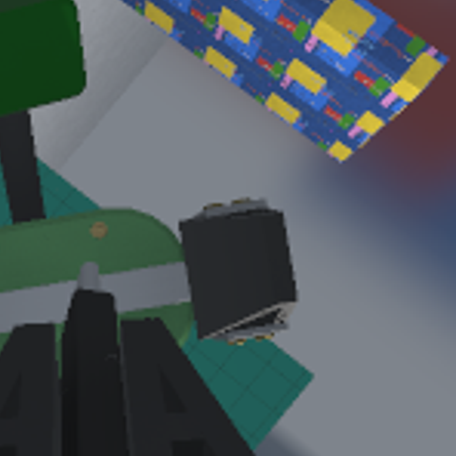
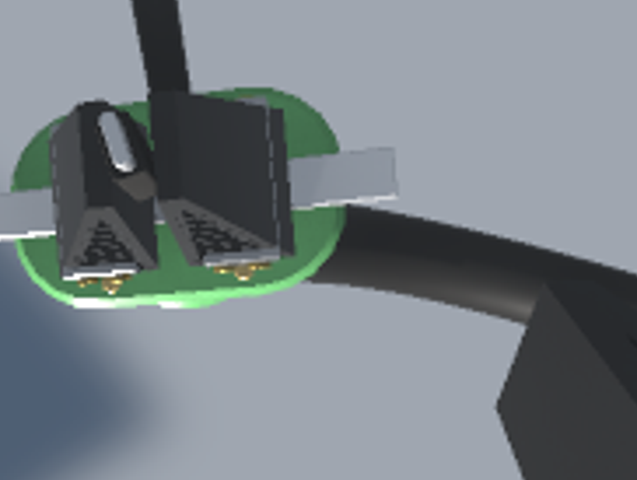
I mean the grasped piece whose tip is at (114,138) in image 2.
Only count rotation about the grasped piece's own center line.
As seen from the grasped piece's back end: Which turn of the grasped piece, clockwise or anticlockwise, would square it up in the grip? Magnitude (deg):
anticlockwise, 14 degrees

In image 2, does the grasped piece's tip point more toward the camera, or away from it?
toward

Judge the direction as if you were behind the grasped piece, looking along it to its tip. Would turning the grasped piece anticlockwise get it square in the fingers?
yes
